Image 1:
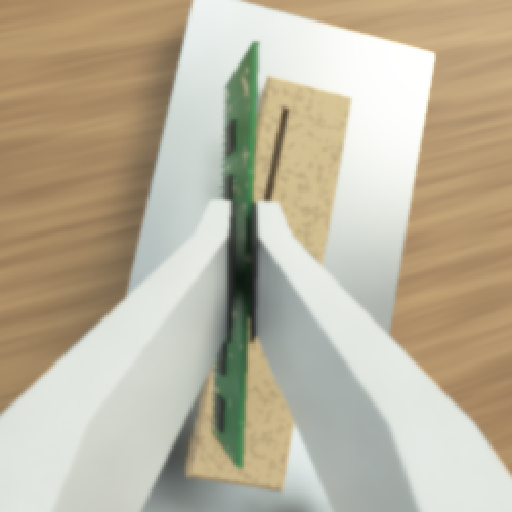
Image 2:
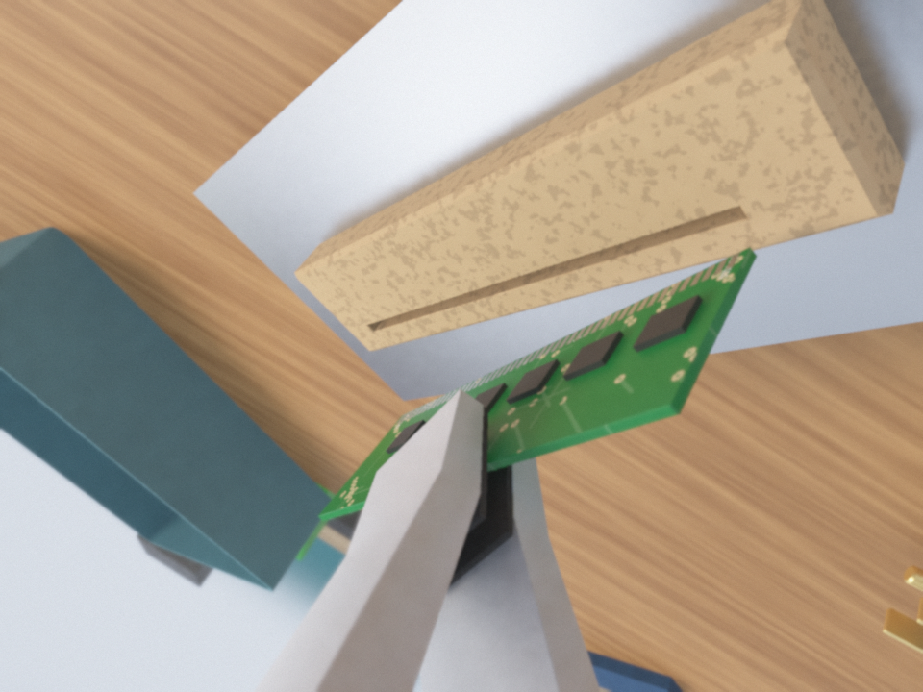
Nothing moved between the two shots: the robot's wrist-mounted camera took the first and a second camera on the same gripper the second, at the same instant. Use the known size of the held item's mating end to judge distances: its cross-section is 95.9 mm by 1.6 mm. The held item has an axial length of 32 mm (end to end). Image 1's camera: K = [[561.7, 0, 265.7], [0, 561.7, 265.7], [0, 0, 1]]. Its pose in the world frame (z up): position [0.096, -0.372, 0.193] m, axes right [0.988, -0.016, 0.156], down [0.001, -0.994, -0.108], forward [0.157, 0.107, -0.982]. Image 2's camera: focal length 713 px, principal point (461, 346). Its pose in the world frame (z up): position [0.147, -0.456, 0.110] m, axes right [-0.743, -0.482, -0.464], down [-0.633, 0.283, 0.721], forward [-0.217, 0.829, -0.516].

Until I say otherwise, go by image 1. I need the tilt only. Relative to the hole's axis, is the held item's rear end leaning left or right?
right

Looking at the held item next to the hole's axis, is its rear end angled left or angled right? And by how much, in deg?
right, 7°

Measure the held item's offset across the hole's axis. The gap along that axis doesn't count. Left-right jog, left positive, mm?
-11 mm

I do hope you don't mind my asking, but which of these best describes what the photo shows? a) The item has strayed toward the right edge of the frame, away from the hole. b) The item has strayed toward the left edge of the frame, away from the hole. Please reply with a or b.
b

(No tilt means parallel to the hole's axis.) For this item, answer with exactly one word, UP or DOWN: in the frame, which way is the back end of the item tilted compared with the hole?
DOWN

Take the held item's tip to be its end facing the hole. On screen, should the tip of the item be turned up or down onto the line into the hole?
down

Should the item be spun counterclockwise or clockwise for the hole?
Clockwise

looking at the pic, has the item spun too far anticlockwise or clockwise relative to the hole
anticlockwise

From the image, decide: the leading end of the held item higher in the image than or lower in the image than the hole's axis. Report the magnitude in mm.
lower, 1 mm
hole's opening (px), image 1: (255, 259)
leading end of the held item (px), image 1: (220, 257)
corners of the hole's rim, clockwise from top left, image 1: (281, 112), (288, 114), (228, 418), (220, 417)
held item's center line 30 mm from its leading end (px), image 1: (246, 251)
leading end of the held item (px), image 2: (529, 357)
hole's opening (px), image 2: (505, 286)
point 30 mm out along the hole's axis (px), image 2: (428, 408)
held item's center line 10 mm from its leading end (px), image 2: (504, 392)
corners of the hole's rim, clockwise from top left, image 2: (371, 324), (727, 210), (734, 222), (377, 330)
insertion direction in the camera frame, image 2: [0.46, -0.72, 0.52]
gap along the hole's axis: 9 mm
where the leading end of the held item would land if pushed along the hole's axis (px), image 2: (549, 323)
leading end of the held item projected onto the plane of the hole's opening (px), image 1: (218, 261)

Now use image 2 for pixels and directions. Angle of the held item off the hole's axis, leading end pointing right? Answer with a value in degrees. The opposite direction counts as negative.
5
